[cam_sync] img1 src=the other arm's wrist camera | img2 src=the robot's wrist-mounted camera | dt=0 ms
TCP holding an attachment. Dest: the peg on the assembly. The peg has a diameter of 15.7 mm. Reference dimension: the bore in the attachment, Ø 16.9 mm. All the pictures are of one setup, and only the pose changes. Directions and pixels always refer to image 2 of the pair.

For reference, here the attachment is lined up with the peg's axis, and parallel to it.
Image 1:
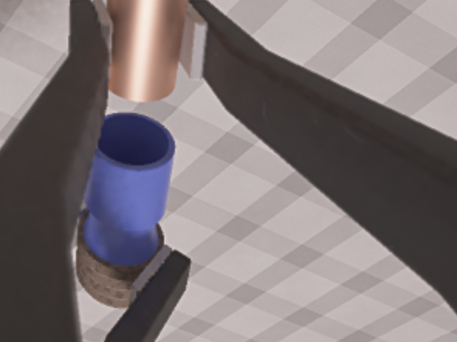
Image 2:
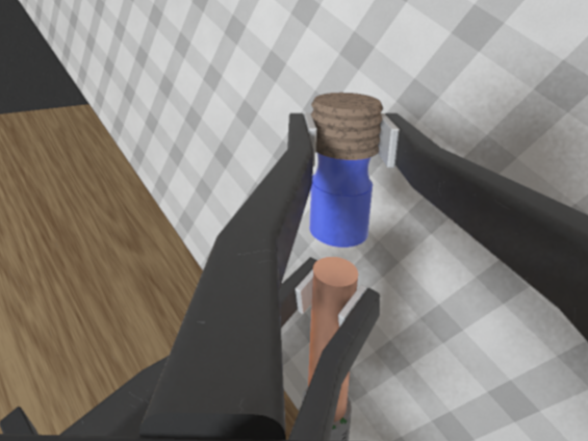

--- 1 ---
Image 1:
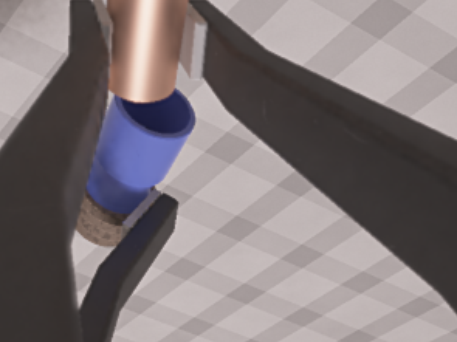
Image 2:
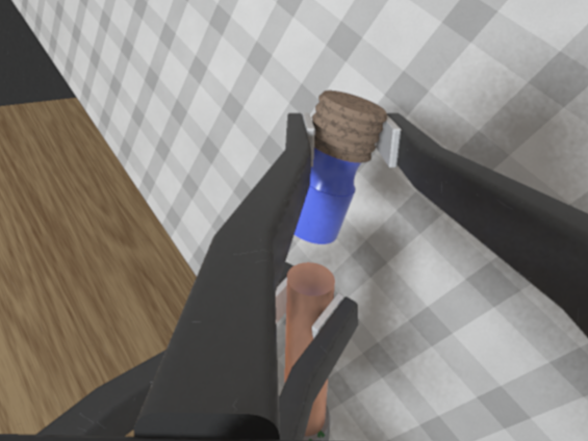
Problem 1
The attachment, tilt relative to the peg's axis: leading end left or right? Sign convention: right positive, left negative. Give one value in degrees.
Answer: -15
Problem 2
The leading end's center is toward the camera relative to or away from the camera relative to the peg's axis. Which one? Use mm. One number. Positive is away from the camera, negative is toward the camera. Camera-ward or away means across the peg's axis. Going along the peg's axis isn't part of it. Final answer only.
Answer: 10.3
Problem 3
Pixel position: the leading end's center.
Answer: (309, 225)
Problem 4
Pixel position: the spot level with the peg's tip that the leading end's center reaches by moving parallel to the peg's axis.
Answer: (308, 257)
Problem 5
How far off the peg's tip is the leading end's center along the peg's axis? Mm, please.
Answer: 13.2 mm

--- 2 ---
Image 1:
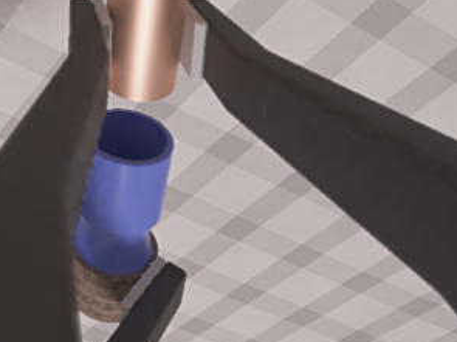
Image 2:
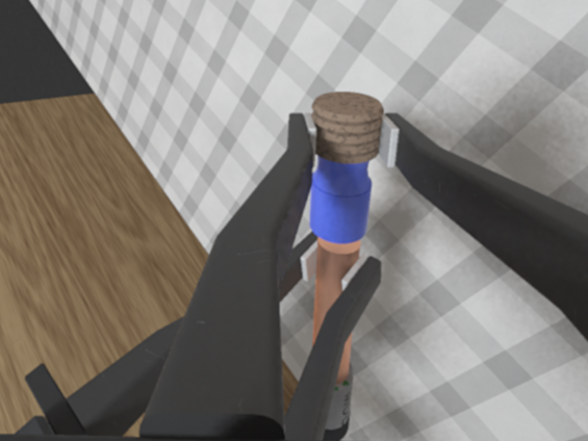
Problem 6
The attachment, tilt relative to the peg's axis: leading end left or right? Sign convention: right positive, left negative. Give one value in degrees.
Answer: 0
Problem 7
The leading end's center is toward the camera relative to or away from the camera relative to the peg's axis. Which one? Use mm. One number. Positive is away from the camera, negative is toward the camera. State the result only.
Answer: -6.0
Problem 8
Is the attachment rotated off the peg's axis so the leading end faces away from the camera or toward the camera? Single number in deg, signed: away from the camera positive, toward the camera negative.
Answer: 4
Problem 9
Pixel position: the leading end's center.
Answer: (337, 225)
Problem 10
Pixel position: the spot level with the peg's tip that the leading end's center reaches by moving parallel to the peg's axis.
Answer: (335, 250)
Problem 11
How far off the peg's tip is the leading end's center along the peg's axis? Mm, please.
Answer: 10.5 mm
